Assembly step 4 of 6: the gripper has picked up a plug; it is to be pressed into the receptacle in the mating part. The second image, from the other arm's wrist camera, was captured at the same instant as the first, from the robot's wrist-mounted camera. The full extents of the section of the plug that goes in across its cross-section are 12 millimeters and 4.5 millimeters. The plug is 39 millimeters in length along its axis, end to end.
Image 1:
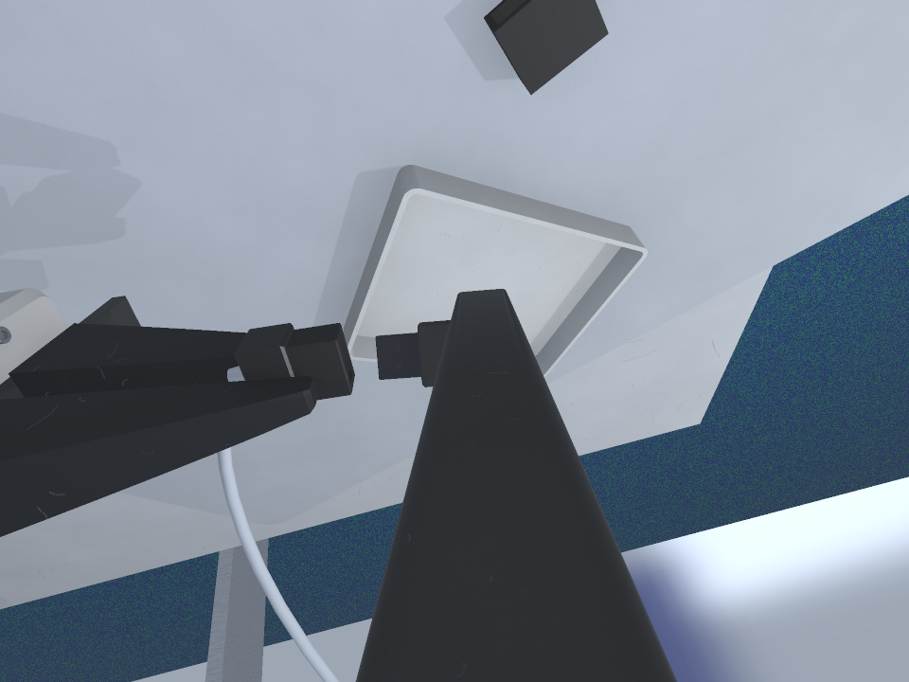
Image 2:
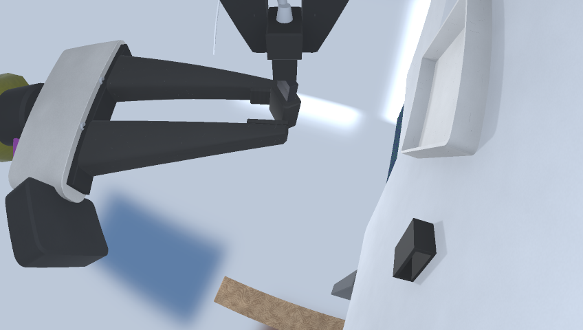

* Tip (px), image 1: (378, 357)
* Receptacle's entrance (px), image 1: (346, 358)
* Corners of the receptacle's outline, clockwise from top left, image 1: (342, 334), (352, 372), (351, 382), (339, 343)
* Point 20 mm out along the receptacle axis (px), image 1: (419, 347)
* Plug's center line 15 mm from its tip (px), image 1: (432, 353)
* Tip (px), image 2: (288, 76)
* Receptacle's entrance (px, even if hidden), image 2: (285, 67)
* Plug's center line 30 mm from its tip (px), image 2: (282, 112)
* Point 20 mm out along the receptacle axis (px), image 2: (285, 96)
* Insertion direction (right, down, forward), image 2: [0.01, -0.42, -0.91]
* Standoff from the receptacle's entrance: 8.3 mm
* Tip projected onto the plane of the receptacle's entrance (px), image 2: (288, 64)
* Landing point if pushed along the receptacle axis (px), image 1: (349, 362)

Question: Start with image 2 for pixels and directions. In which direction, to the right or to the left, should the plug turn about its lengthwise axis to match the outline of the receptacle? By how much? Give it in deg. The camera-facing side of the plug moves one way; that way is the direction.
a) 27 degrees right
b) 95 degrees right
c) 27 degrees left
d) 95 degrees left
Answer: c

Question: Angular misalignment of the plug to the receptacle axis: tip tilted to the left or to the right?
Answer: Right

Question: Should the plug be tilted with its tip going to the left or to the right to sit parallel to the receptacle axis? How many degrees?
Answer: Left, 6 degrees

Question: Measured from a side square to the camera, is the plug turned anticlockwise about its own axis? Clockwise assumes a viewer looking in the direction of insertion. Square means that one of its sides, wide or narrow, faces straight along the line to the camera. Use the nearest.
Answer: No

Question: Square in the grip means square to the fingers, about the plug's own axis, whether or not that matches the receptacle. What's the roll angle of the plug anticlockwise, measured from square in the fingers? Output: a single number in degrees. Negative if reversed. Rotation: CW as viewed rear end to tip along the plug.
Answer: -27

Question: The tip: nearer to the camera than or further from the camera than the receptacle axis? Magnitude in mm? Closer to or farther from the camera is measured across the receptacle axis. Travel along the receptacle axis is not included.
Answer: Further, 2.1 mm

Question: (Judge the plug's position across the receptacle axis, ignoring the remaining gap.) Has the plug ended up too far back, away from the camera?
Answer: Yes

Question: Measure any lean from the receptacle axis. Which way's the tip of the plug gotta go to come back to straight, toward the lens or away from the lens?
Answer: Away

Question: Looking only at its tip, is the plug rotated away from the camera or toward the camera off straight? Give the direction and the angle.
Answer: Toward the camera, 2°
